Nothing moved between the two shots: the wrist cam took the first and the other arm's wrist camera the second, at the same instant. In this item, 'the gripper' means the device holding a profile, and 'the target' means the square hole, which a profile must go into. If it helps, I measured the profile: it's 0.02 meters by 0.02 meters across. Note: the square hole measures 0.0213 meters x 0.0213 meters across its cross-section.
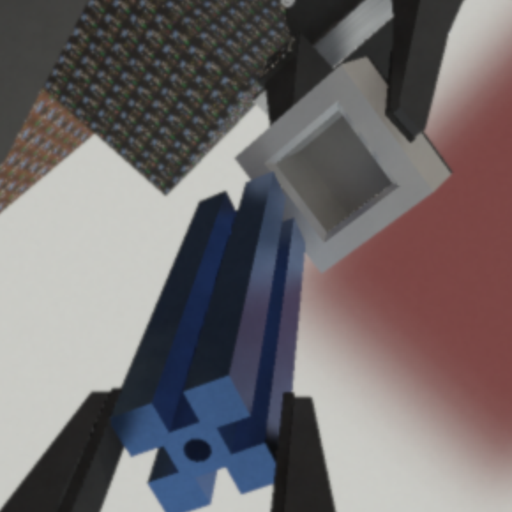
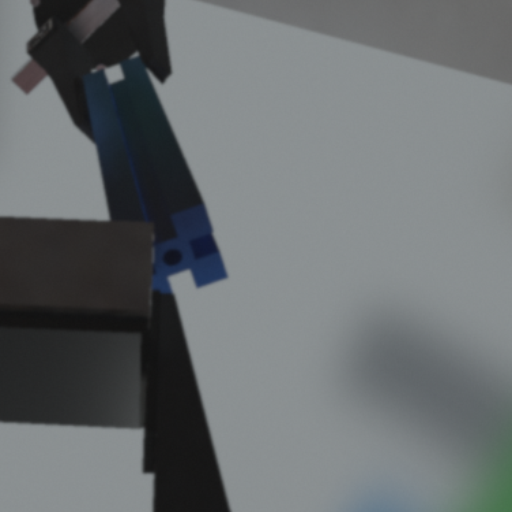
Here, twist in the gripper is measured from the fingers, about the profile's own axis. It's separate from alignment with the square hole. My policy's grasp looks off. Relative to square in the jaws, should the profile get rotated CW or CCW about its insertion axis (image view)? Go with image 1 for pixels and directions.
CW
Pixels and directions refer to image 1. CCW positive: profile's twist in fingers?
+24°
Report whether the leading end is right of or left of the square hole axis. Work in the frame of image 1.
left
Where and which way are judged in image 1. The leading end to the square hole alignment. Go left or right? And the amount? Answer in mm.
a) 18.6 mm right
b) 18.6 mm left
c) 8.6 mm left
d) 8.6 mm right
a
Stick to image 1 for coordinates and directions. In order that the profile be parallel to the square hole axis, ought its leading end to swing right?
yes
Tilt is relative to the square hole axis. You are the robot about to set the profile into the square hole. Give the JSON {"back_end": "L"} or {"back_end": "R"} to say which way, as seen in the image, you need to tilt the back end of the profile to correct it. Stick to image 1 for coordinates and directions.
{"back_end": "L"}
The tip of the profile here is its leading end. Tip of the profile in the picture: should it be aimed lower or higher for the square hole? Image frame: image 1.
lower
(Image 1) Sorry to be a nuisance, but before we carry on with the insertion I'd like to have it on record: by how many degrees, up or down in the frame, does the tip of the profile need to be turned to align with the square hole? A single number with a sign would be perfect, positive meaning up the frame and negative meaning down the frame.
-5°
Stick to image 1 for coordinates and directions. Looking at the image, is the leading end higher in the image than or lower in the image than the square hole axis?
lower
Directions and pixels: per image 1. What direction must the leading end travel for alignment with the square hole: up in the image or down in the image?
up
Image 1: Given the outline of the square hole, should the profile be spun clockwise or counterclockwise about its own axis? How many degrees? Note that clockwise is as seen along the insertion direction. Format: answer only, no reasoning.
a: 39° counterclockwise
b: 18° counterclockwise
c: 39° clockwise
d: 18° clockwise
b
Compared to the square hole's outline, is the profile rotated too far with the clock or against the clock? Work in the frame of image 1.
with
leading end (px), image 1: [253, 222]
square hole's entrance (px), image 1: [330, 174]
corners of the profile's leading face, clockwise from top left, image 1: [199, 201], [273, 170], [305, 243], [233, 271]
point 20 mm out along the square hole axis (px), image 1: [302, 192]
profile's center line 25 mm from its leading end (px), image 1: [243, 260]
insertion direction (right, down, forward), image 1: [0.32, -0.38, 0.87]
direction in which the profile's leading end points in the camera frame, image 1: [0.02, -0.48, 0.88]
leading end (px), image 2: [172, 257]
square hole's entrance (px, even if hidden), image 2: [67, 278]
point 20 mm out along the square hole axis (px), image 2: [77, 211]
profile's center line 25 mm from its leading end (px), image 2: [155, 201]
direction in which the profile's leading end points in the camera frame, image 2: [0.14, 0.53, -0.84]
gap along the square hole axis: 5.0 mm
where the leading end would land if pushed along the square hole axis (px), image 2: [172, 275]
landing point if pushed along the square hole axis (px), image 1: [260, 217]
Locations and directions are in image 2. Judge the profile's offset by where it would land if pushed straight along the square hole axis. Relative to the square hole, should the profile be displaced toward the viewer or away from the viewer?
Away from the viewer
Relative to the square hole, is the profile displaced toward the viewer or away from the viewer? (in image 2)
Toward the viewer
